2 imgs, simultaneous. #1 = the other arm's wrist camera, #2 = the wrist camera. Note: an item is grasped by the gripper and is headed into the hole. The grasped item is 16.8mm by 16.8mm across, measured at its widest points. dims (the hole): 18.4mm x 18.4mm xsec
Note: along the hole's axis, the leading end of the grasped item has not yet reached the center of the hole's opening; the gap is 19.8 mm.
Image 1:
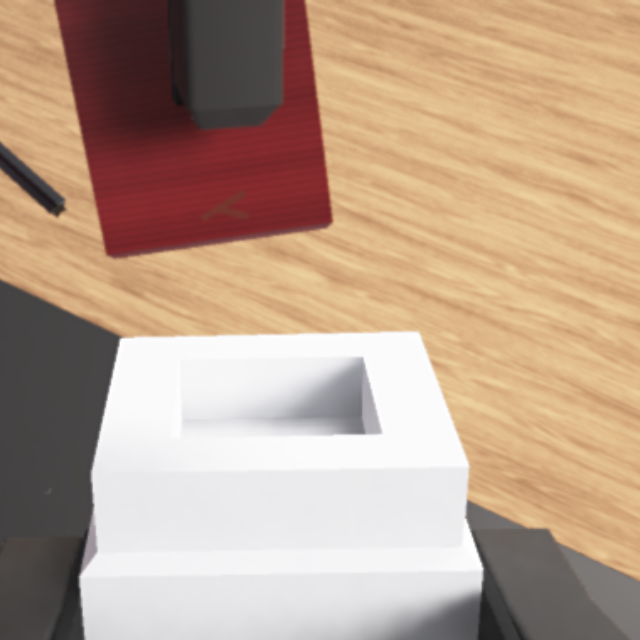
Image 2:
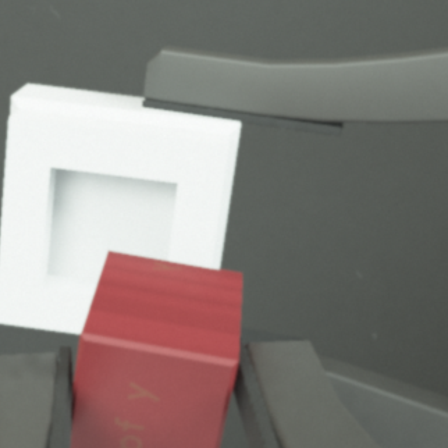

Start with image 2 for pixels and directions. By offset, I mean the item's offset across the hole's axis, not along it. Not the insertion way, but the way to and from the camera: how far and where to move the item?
2.7 mm closer to the camera
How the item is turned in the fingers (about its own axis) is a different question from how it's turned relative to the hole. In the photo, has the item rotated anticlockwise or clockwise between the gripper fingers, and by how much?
It has rotated 10.3° clockwise between the fingers.
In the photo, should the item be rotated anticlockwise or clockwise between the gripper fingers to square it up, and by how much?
It should be rotated 10.3° anticlockwise between the fingers.
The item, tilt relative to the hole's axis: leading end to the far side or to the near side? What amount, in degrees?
near side, 7.8°
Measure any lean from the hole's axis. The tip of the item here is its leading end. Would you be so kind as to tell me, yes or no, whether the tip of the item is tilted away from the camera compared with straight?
No
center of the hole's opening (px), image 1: (273, 394)
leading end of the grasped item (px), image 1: (224, 216)
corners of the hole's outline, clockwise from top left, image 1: (178, 359), (363, 355), (383, 434), (171, 438)
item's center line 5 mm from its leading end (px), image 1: (214, 153)
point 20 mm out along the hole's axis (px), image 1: (272, 181)
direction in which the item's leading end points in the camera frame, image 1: [0.16, 0.89, 0.42]
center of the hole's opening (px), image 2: (107, 236)
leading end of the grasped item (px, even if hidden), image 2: (164, 318)
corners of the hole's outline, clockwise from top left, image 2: (49, 166), (178, 182), (162, 304), (39, 288)
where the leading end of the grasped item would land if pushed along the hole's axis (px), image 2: (171, 272)
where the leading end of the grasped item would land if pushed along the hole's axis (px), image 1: (230, 441)
